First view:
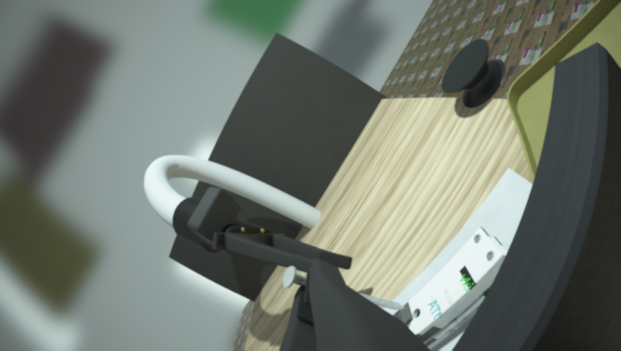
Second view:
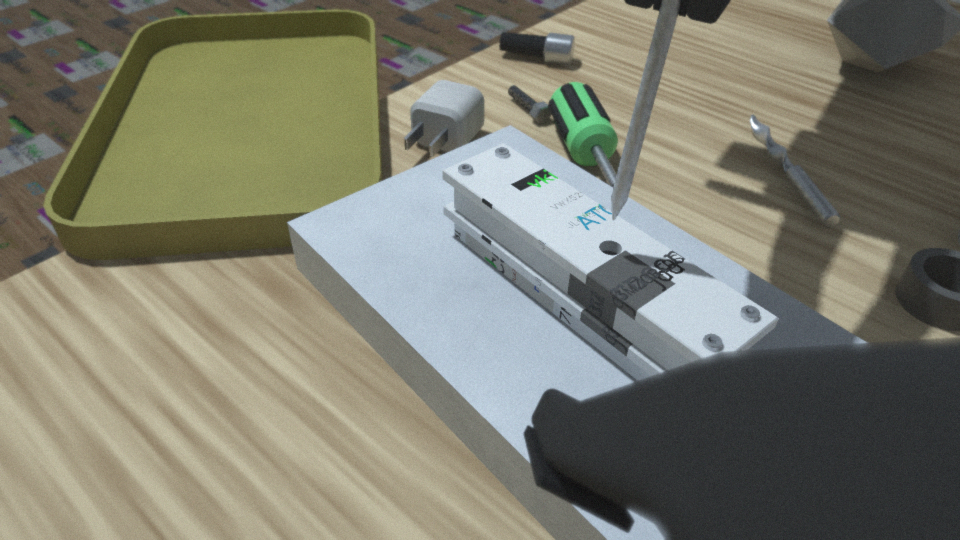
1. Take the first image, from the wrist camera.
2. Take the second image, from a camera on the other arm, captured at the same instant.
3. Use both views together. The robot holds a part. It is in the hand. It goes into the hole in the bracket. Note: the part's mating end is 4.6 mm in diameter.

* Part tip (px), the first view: (403, 307)
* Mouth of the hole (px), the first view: (416, 313)
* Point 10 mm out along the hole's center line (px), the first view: (405, 309)
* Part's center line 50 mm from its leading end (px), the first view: (339, 292)
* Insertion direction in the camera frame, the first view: [0.86, 0.48, 0.15]
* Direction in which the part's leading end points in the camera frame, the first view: [0.83, 0.43, 0.36]
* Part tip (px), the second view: (613, 220)
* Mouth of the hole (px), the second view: (610, 247)
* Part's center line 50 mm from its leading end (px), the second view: (661, 41)
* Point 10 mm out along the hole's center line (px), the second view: (615, 220)
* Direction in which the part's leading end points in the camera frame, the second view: [-0.14, 0.84, 0.52]
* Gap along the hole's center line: 11 mm
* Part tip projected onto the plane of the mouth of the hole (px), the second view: (608, 249)
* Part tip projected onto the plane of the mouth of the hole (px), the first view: (416, 312)

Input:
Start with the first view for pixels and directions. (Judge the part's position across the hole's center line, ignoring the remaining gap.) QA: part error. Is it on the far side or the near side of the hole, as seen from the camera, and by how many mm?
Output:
Far side, 1 mm

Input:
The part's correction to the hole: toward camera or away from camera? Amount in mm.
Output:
Toward camera, 1 mm.

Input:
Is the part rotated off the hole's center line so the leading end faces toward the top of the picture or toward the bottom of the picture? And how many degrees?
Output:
Up, 5.2°

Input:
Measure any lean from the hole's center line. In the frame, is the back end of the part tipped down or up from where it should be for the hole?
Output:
down

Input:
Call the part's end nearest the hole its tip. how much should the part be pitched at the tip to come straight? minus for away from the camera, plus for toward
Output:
+11.4°

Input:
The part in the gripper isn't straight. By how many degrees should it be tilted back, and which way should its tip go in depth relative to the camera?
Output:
11.4°, tip toward the camera

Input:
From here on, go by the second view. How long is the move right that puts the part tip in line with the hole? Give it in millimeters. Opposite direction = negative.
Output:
1
